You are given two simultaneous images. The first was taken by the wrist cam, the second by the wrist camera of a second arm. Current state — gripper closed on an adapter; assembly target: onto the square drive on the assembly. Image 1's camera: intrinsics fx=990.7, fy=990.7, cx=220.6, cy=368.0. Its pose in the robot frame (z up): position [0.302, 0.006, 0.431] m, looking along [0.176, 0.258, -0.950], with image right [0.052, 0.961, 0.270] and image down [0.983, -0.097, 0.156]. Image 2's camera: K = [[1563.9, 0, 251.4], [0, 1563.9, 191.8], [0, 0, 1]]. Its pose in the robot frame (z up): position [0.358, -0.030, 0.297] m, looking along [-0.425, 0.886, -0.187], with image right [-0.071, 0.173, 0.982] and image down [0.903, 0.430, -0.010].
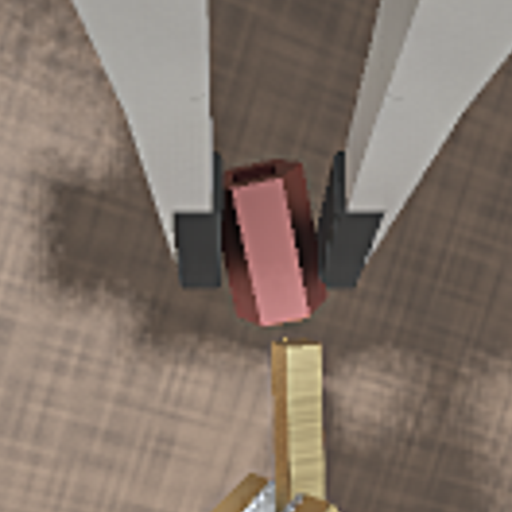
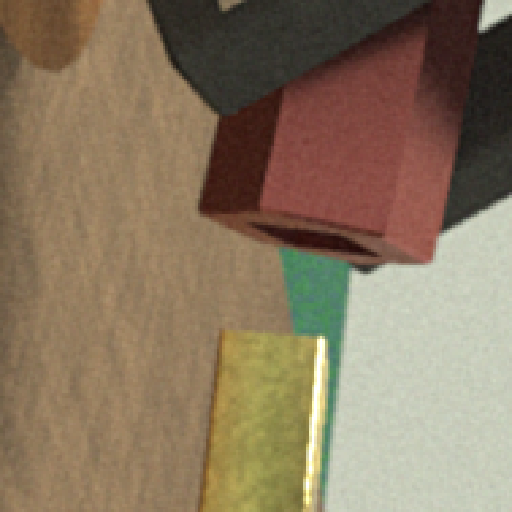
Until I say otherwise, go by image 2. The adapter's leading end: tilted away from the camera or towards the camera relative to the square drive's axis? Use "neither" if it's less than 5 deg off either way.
Away
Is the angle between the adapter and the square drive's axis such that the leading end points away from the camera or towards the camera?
Away
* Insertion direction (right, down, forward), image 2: [-0.10, 0.90, -0.42]
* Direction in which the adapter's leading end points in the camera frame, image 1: [0.22, 0.89, 0.40]
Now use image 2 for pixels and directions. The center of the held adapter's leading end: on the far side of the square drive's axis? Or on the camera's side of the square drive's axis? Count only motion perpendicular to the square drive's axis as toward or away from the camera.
Camera's side
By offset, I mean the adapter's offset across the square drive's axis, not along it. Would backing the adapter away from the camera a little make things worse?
No
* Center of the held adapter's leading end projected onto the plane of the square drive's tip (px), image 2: (305, 336)
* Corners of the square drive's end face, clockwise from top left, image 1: (269, 342), (304, 337), (322, 343), (286, 348)
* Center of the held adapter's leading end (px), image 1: (282, 308)
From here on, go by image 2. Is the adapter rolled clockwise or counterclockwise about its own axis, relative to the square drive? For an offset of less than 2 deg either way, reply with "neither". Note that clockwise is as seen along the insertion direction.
Clockwise
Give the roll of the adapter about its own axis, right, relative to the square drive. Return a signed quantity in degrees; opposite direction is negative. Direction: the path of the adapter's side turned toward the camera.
-22
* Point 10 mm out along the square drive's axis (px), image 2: (290, 203)
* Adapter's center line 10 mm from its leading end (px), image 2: (347, 83)
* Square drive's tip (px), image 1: (295, 342)
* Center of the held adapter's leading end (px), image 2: (314, 240)
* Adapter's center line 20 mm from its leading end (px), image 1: (256, 186)
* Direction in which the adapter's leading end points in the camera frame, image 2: [-0.21, 0.96, -0.17]
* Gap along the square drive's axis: 6 mm
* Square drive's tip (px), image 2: (274, 351)
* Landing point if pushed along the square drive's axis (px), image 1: (283, 346)
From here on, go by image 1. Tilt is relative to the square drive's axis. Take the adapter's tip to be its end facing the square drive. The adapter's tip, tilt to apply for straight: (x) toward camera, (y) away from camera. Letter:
x
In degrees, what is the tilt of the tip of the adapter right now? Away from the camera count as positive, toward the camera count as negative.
+13°
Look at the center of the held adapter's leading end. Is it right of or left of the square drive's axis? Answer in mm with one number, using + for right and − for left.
-2
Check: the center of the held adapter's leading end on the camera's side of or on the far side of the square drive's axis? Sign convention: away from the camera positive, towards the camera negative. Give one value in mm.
-3
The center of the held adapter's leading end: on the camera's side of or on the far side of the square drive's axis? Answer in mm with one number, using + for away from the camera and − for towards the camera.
-3
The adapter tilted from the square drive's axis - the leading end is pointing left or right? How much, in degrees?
Right, 9 deg
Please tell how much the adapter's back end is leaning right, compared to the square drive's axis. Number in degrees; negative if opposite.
-9
